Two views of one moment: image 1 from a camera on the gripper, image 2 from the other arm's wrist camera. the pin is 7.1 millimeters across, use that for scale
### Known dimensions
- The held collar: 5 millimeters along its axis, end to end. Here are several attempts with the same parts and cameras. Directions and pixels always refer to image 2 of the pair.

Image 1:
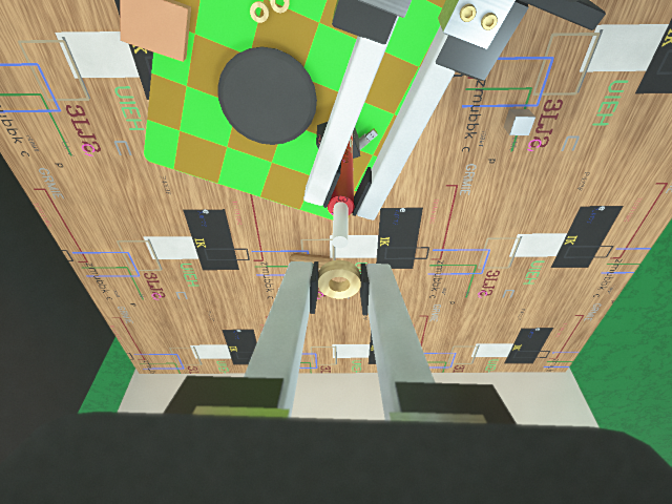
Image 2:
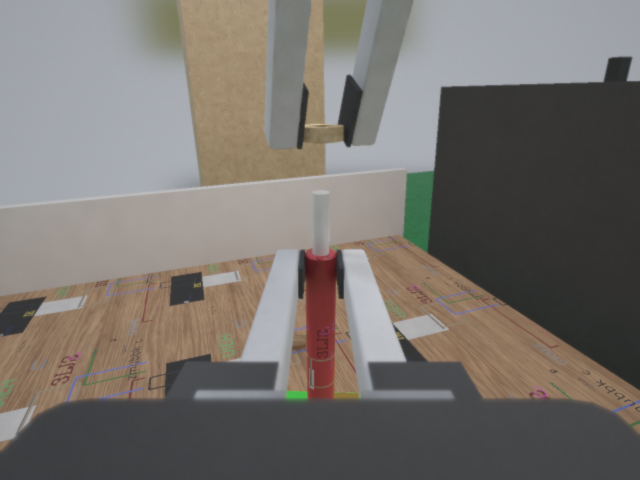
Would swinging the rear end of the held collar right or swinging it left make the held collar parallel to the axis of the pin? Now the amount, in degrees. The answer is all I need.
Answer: 0°
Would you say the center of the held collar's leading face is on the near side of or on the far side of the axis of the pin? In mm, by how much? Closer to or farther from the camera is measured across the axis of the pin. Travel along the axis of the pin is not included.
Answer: 0.0 mm
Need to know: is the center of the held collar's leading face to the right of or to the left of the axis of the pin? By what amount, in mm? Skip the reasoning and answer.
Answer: 0.0 mm
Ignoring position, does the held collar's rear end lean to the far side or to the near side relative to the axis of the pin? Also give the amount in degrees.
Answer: 0°
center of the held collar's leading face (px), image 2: (320, 140)
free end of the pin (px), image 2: (320, 192)
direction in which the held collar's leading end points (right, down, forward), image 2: [0.00, 0.94, 0.34]

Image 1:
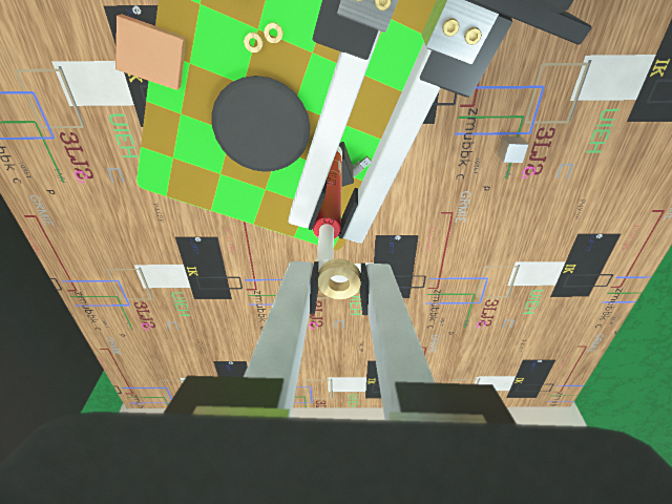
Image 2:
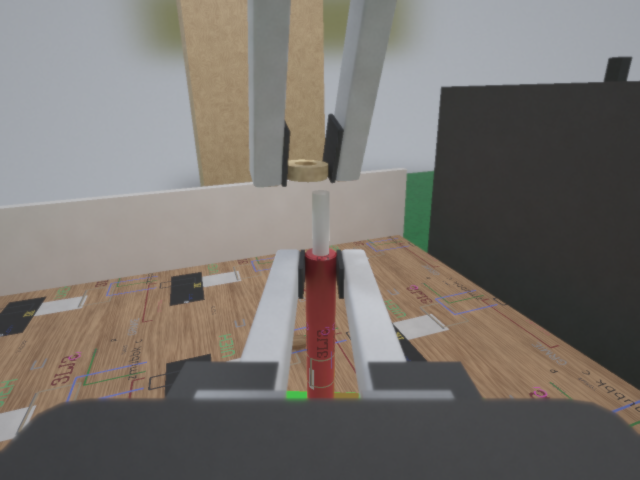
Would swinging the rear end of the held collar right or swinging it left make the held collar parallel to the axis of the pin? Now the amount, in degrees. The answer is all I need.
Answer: left, 2°
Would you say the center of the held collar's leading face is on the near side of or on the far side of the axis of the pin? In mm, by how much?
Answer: near side, 2.7 mm
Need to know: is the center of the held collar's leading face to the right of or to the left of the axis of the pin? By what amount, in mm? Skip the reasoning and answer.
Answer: left, 6.0 mm
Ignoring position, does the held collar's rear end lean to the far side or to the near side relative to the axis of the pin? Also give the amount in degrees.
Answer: 0°
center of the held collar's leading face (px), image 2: (305, 177)
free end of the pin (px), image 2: (320, 192)
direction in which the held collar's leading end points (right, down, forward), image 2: [-0.03, 0.94, 0.33]

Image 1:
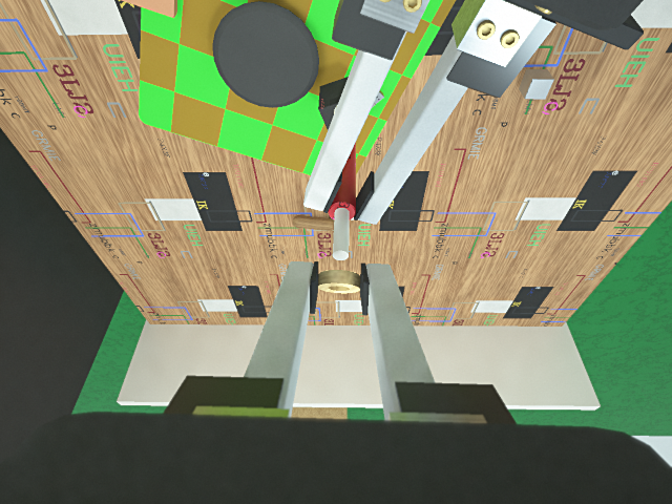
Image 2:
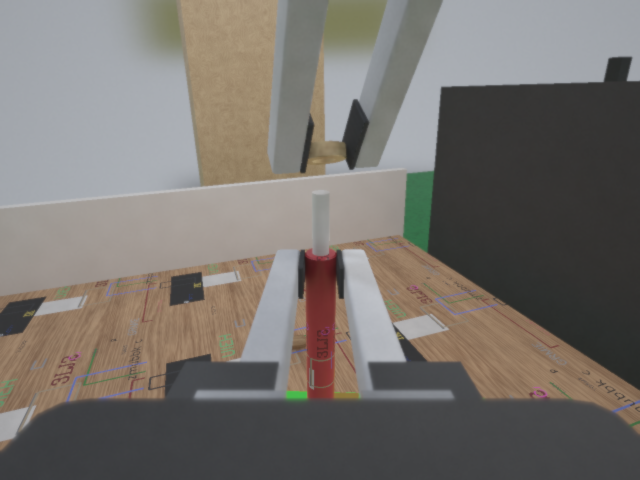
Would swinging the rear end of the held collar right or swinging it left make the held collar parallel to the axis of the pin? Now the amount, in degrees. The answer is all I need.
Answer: right, 5°
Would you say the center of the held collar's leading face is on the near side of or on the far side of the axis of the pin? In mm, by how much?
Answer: near side, 3.3 mm
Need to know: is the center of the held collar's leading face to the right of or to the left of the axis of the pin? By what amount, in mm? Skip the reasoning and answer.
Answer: right, 1.2 mm
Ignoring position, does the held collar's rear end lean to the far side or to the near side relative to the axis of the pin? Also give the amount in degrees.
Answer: far side, 20°
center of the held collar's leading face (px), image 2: (323, 160)
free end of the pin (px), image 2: (320, 192)
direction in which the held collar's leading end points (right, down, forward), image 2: [0.08, 1.00, 0.00]

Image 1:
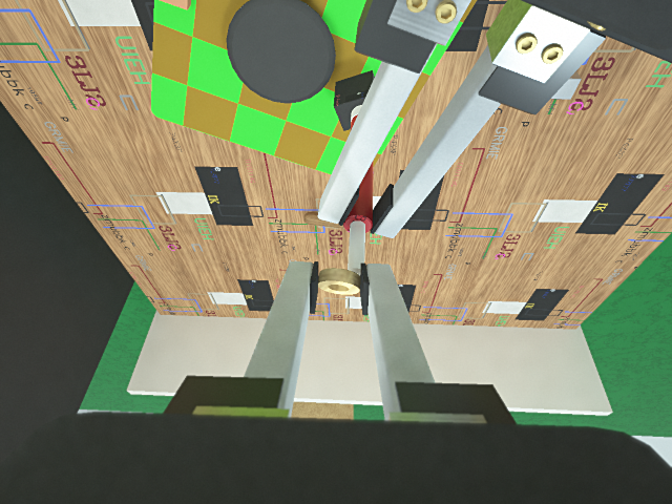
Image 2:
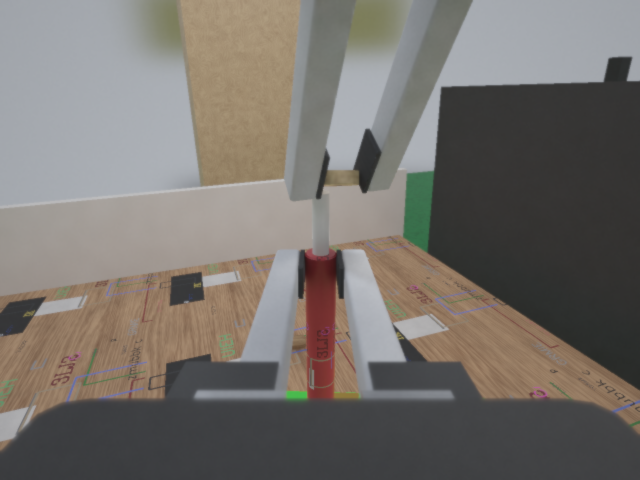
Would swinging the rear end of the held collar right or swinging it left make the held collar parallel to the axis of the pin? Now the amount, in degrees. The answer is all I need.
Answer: right, 1°
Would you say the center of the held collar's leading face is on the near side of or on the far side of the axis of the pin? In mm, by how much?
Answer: far side, 0.5 mm
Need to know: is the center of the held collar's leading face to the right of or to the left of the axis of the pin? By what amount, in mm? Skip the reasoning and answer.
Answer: right, 6.5 mm
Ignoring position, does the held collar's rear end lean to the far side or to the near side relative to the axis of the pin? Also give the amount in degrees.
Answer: far side, 16°
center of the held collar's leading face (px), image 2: (337, 185)
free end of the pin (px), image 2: (320, 192)
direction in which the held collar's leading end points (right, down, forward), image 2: [0.02, 1.00, 0.07]

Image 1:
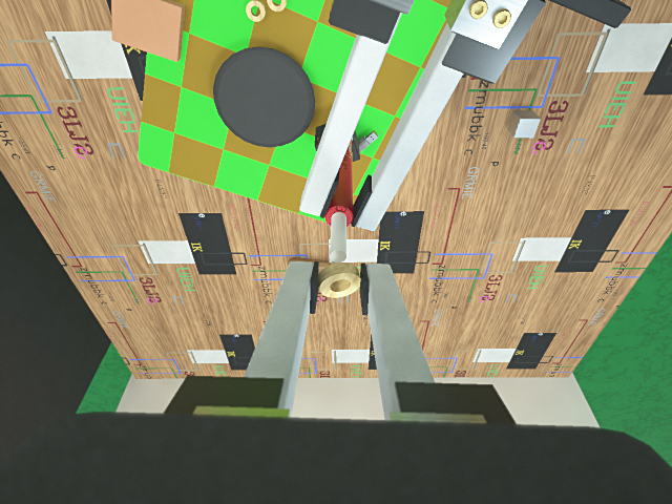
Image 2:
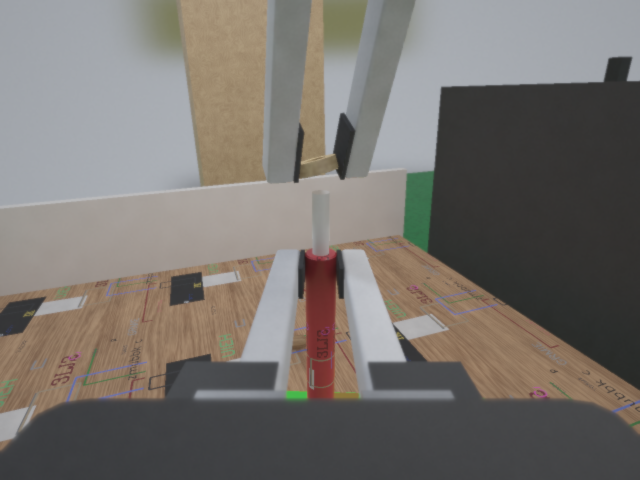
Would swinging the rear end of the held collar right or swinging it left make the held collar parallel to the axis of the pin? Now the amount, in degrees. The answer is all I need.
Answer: right, 15°
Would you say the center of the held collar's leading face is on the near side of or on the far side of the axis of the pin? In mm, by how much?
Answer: far side, 3.4 mm
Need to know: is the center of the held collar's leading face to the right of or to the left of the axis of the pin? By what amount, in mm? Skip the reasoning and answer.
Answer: left, 1.2 mm
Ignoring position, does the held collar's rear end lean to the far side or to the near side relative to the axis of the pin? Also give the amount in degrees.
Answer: far side, 5°
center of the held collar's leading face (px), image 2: (317, 172)
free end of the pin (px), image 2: (320, 192)
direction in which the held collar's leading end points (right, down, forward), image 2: [0.26, 0.93, 0.25]
